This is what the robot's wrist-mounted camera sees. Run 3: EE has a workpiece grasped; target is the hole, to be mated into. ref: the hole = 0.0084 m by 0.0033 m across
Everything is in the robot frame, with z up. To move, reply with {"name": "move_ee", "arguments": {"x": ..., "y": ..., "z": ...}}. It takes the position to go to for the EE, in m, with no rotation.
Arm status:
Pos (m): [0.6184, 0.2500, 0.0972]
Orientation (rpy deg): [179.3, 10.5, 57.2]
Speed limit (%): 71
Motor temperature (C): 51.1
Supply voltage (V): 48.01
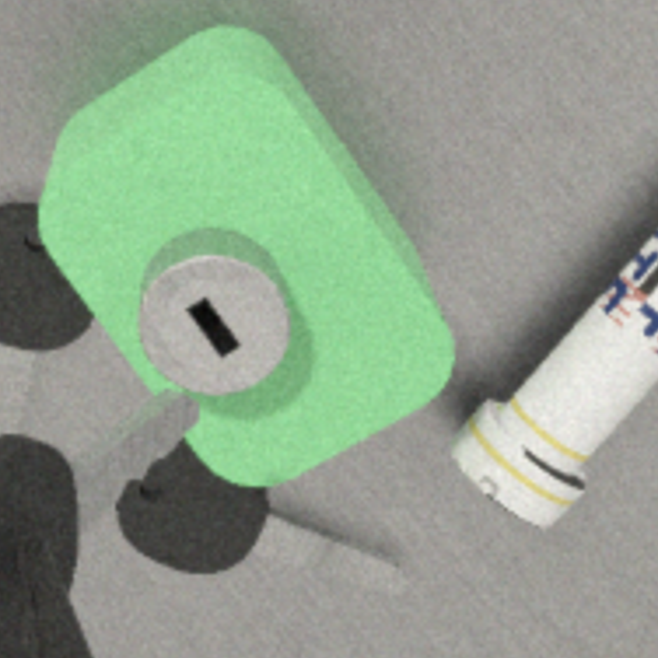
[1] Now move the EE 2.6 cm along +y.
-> {"name": "move_ee", "arguments": {"x": 0.6184, "y": 0.2760, "z": 0.0972}}
